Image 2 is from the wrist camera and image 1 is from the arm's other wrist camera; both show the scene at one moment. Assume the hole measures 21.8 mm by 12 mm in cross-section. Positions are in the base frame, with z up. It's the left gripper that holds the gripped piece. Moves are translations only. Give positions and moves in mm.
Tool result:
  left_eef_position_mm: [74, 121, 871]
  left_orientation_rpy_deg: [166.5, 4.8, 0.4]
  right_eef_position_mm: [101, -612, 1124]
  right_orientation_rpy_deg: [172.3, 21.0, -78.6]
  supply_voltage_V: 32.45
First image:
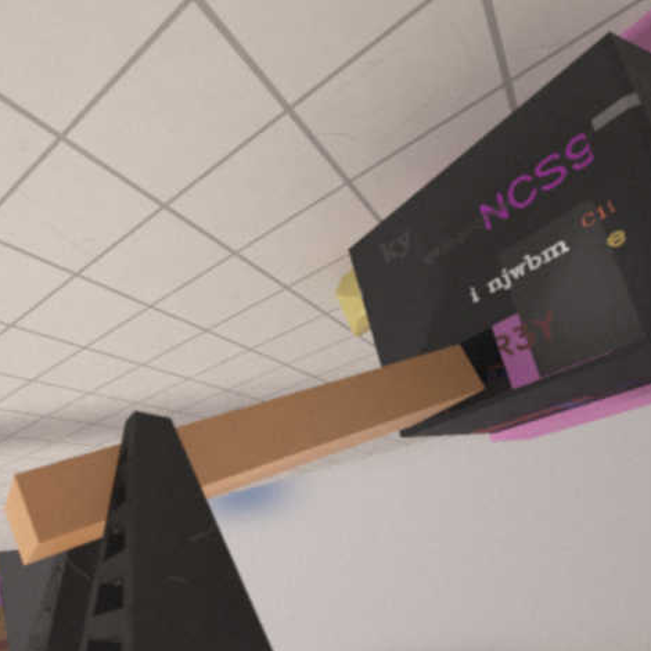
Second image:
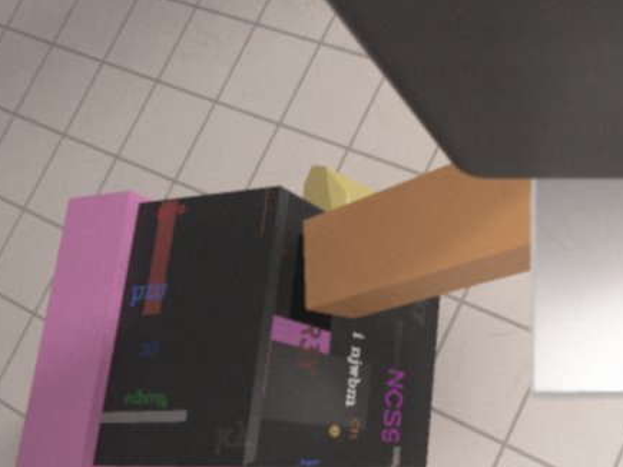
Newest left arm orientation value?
[166.5, 4.8, 0.4]
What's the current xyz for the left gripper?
[74, 121, 871]
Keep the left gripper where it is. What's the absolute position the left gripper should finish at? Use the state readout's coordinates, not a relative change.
[74, 121, 871]
